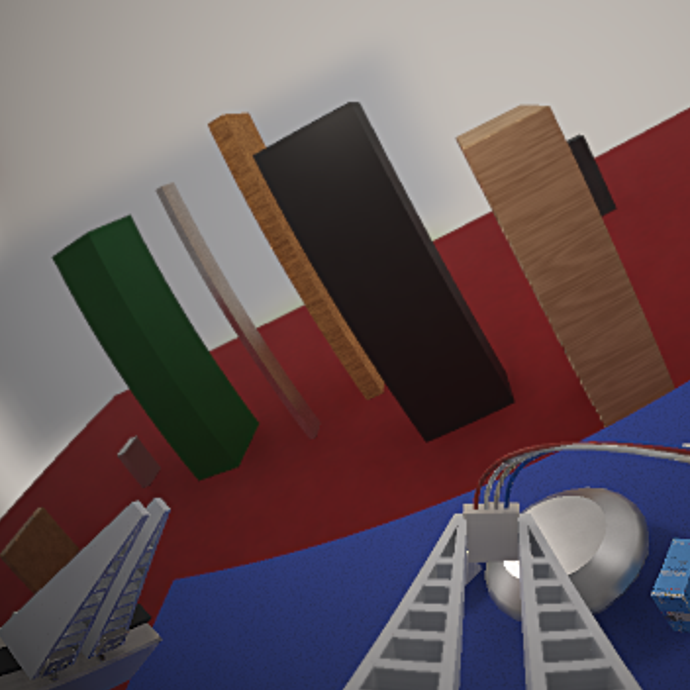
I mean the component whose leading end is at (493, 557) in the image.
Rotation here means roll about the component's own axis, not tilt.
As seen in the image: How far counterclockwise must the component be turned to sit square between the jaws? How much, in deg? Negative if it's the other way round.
0
